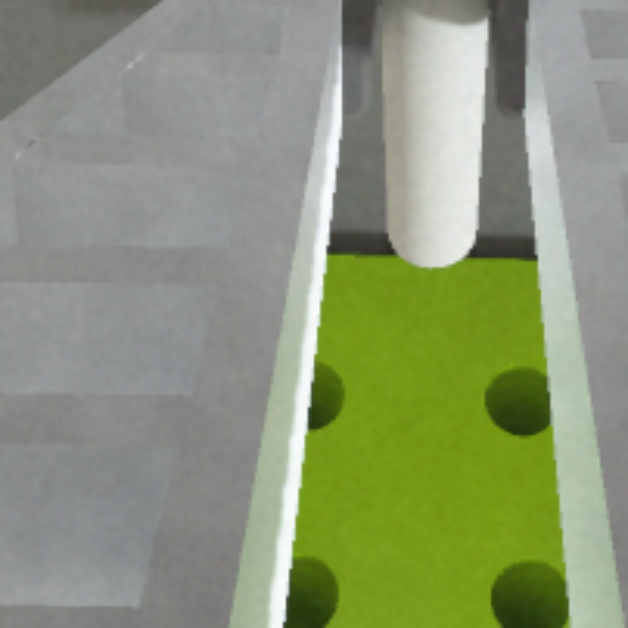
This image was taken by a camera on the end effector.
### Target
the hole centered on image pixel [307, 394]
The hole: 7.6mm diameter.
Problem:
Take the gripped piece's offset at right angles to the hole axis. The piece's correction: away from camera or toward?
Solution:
Away from the camera.
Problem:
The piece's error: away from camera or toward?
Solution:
Toward the camera.
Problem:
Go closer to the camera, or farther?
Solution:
Farther.
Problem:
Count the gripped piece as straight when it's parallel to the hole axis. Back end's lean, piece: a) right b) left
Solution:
b
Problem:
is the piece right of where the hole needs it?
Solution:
yes
